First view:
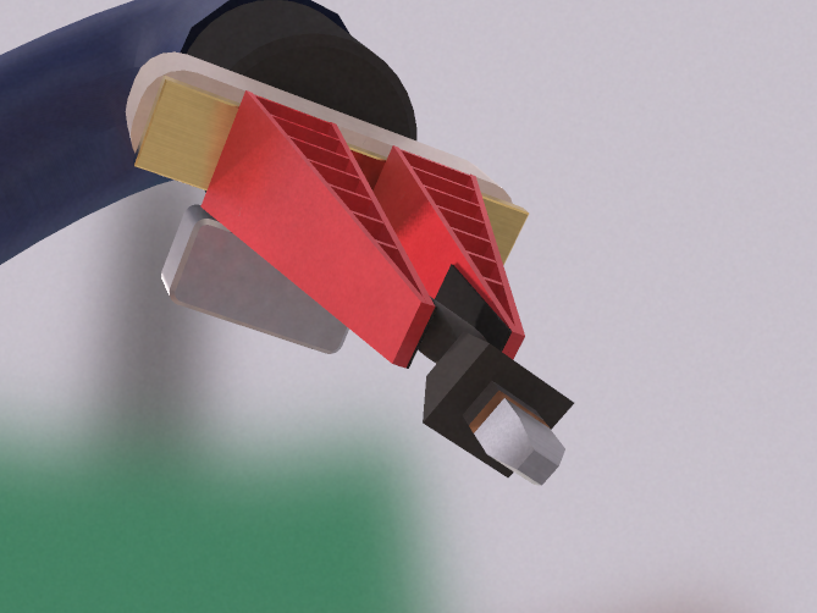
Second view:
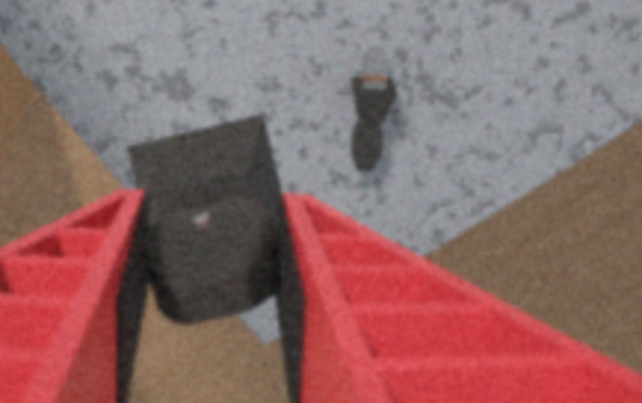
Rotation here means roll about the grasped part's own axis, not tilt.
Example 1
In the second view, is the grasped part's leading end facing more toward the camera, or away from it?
away

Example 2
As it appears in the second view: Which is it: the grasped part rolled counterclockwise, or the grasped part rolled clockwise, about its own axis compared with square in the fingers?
counterclockwise
